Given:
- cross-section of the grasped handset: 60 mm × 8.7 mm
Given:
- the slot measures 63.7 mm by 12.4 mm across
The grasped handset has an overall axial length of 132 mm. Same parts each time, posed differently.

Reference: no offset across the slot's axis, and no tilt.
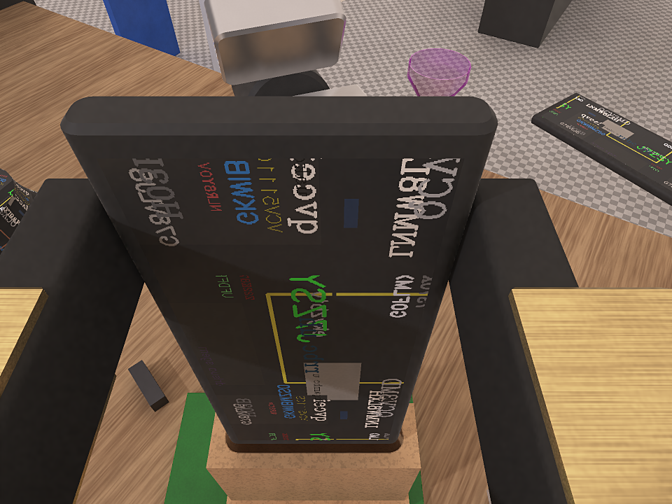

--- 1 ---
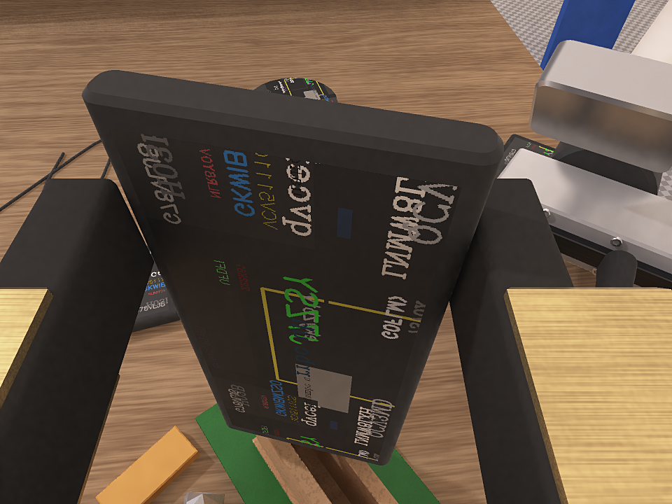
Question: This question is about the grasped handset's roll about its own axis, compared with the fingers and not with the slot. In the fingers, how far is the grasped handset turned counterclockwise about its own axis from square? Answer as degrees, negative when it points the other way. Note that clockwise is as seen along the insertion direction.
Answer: -13

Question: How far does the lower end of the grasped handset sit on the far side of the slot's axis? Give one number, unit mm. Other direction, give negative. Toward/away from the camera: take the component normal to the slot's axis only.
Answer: 7.0

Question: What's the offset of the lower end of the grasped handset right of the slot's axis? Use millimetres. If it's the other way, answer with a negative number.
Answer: -4.9

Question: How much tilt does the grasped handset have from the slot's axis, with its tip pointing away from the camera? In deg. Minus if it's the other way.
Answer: 0

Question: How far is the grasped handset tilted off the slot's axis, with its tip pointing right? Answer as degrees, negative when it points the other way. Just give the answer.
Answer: -1

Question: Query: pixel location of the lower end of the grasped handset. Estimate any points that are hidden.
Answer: (307,435)

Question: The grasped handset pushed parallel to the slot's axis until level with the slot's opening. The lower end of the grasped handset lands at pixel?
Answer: (307,440)

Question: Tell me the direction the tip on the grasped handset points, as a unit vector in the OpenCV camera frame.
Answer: [-0.02, 0.64, 0.76]

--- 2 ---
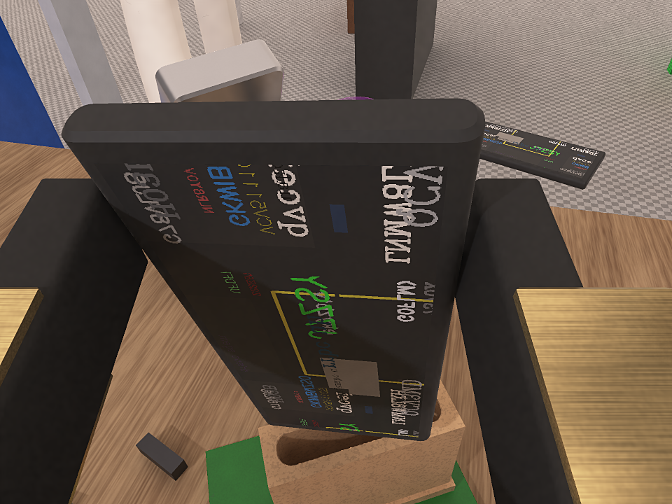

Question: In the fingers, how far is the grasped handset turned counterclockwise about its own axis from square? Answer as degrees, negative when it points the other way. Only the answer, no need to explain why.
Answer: -8

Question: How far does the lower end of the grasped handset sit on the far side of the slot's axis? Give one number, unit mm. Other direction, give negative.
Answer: -1.7

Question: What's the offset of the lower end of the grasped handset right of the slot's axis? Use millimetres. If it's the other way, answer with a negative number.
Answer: -5.3

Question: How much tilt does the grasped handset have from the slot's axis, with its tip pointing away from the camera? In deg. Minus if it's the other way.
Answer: 11

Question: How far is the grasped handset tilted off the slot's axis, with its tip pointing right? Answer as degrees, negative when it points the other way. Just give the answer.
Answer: 4

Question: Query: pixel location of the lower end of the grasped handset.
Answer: (346,421)

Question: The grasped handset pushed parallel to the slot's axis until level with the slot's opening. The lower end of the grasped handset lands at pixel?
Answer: (346,431)

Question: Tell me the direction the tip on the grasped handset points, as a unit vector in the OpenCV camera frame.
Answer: [0.11, 0.61, 0.79]

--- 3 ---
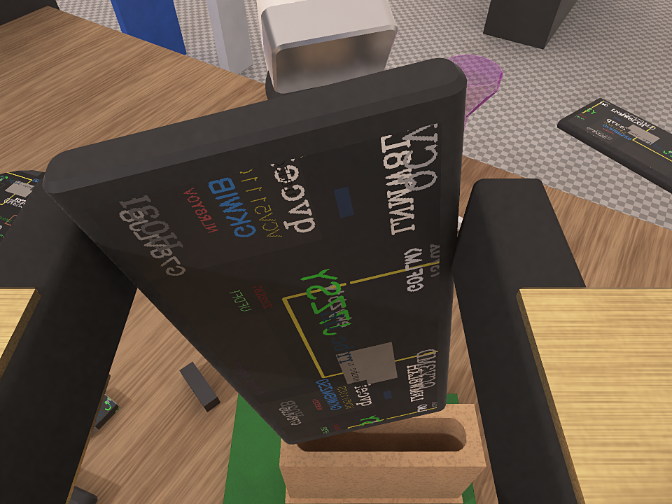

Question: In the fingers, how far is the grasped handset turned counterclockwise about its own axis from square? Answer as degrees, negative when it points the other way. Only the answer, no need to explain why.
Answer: 10

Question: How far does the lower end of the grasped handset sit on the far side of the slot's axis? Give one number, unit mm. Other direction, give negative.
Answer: 1.3

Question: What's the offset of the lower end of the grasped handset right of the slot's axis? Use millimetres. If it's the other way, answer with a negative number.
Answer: -7.2

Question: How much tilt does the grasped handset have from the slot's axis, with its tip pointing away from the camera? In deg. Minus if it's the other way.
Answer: 5

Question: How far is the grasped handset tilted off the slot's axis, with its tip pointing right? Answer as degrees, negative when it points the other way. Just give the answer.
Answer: 9

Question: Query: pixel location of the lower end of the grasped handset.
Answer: (363,416)

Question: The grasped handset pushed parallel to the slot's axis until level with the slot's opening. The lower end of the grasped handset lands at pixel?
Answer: (362,426)

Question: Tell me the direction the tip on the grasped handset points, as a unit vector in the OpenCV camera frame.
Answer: [0.17, 0.59, 0.79]

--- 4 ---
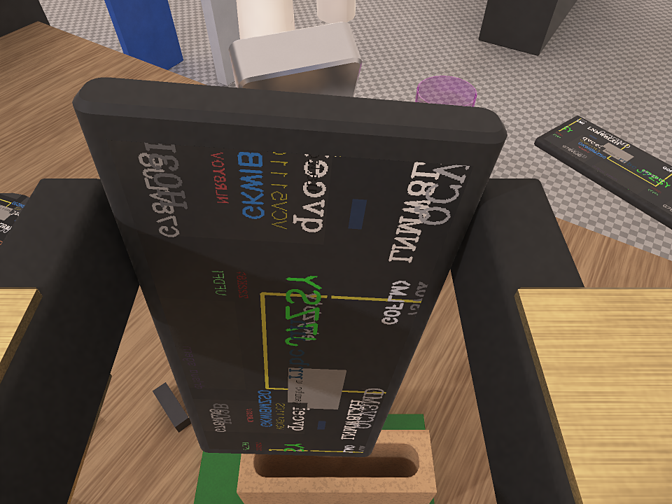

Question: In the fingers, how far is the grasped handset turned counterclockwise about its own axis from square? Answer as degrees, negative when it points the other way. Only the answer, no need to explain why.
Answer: 0

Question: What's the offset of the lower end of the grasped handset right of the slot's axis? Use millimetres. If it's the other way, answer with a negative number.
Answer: -17.1

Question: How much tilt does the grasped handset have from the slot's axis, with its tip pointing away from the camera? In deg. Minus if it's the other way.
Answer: -1

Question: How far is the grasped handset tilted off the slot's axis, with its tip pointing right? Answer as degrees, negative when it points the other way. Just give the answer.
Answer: -5

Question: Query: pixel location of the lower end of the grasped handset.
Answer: (287,443)

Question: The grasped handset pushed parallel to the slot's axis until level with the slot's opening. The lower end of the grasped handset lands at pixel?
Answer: (292,460)

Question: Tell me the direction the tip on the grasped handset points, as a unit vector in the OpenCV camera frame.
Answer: [-0.09, 0.66, 0.74]

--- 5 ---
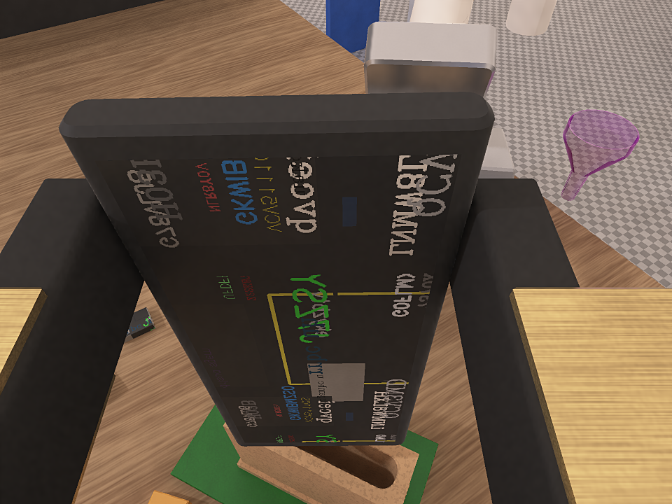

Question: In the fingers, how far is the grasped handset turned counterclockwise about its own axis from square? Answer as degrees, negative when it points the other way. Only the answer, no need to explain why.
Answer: 0

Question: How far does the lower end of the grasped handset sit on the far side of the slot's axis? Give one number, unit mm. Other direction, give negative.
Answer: -3.8

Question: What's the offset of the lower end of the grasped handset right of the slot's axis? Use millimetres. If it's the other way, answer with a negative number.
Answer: 0.7

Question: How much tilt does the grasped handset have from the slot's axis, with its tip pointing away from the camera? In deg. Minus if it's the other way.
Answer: -1

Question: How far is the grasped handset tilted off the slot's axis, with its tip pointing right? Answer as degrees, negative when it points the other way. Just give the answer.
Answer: 1

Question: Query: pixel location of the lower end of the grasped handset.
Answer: (320,434)

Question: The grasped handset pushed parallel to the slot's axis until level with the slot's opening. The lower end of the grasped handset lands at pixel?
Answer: (321,449)

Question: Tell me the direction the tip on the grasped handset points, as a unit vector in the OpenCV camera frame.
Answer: [0.02, 0.64, 0.77]

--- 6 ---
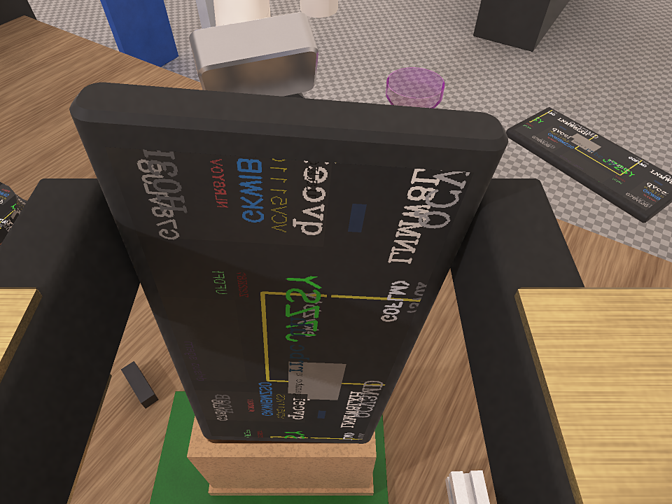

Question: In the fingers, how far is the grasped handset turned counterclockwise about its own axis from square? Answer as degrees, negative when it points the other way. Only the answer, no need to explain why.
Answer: 0

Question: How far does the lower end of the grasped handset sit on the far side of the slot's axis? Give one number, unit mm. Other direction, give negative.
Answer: -9.5

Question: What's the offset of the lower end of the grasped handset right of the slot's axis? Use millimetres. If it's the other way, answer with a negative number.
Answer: 1.5

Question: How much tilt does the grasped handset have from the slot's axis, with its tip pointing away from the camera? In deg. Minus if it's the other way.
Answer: 2

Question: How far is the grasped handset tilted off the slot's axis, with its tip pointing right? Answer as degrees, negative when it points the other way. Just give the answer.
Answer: -5

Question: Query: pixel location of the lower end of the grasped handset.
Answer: (288,430)

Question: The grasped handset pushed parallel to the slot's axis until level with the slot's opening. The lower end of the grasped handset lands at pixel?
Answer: (292,449)

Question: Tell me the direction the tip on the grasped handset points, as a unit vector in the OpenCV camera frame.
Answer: [-0.09, 0.63, 0.77]

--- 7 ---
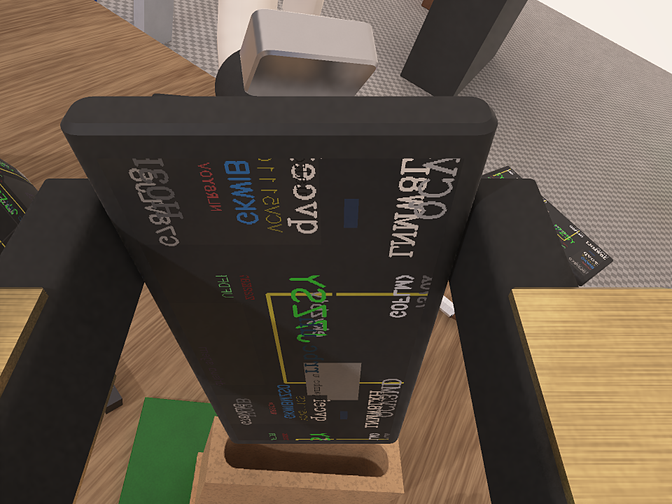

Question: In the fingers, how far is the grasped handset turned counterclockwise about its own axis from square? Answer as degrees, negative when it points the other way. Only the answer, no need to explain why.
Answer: 0

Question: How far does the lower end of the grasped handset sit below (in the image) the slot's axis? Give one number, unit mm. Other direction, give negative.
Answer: -3.2

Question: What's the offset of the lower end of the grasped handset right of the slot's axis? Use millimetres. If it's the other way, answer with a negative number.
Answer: -2.8

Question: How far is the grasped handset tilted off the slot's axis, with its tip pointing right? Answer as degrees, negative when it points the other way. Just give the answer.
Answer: 18

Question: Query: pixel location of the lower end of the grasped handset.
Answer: (314,432)

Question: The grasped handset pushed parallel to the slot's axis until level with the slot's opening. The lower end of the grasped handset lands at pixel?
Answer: (303,445)

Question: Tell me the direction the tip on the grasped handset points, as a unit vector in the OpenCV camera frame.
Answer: [0.00, 0.64, 0.77]
